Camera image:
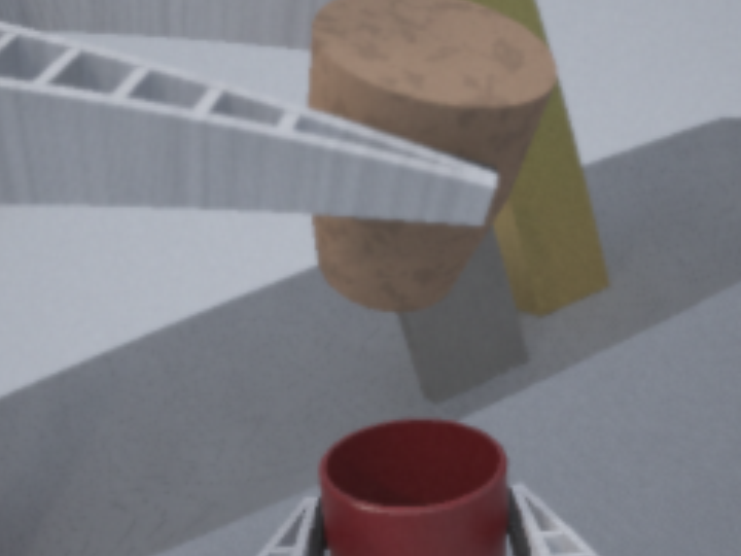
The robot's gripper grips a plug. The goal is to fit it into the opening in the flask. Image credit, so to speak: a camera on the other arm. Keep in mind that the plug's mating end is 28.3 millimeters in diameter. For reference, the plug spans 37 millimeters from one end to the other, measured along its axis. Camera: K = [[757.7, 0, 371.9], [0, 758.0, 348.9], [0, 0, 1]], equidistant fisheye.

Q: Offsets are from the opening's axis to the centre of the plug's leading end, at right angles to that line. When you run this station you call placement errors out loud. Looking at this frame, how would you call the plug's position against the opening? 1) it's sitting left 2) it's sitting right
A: 1
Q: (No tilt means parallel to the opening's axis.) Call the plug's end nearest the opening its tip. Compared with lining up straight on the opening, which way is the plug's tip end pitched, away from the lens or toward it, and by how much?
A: Away from the lens, 30°
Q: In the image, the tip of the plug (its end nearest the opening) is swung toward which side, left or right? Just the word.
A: left
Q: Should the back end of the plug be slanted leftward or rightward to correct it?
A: It should be slanted leftward.
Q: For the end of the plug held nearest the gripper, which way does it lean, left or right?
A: right
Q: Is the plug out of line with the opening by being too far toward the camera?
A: No
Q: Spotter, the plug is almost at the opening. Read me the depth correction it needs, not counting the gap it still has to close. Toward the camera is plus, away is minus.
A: +2.4 mm
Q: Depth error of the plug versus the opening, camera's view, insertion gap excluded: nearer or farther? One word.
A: farther
